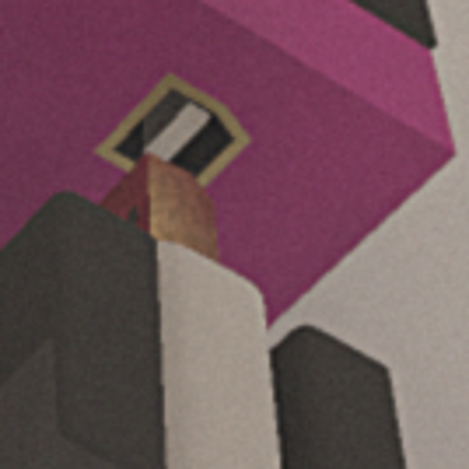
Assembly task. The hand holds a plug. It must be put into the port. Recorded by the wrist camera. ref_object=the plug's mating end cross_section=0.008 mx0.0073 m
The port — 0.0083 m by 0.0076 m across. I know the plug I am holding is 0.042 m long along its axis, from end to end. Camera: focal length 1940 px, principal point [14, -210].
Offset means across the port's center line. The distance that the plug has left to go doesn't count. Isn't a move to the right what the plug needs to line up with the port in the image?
Yes
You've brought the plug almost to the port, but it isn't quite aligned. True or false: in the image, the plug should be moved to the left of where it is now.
False
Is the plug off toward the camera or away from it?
toward
